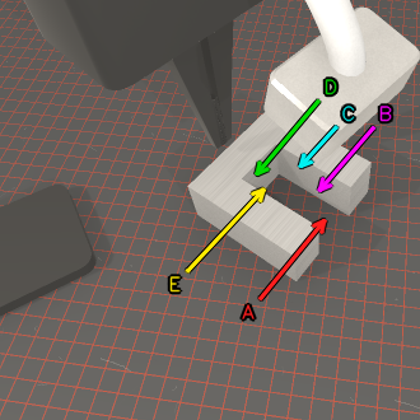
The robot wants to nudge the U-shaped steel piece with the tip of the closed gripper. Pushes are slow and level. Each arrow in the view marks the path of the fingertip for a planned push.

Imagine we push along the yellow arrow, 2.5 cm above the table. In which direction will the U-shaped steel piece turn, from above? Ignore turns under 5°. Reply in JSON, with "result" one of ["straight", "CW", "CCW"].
{"result": "straight"}
